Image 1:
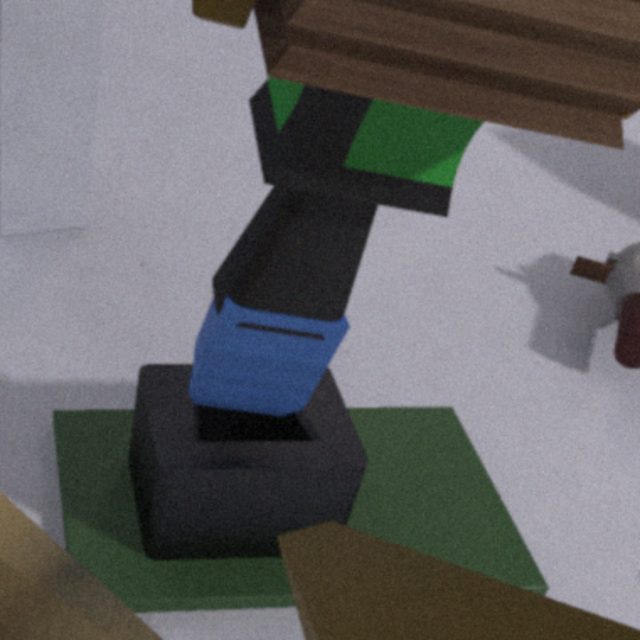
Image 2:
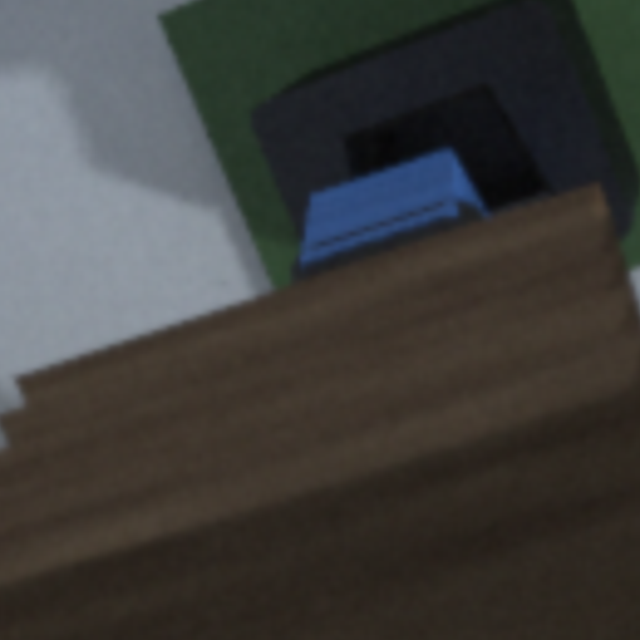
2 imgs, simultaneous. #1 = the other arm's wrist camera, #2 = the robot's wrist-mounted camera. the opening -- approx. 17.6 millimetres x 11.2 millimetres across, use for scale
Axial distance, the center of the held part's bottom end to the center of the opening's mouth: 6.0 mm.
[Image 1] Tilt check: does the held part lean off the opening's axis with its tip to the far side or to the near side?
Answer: Far side
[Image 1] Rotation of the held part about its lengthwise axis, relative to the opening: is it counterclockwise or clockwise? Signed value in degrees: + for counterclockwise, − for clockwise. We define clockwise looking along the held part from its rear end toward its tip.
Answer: -3
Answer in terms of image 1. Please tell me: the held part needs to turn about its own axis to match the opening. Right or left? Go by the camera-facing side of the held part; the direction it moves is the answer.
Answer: Right
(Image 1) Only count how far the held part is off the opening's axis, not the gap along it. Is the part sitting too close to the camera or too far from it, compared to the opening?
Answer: Too close
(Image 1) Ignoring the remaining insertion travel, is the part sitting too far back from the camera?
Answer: No.
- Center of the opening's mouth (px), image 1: (249, 413)
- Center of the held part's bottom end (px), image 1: (235, 388)
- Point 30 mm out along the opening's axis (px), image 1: (288, 239)
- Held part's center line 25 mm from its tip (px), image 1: (297, 258)
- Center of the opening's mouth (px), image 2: (439, 171)
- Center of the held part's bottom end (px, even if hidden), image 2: (400, 212)
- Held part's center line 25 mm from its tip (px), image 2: (399, 319)
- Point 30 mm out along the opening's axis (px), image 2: (376, 252)
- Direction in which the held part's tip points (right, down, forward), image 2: [0.00, -0.38, 0.93]
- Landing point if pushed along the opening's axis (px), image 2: (411, 197)
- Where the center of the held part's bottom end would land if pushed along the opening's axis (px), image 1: (229, 419)
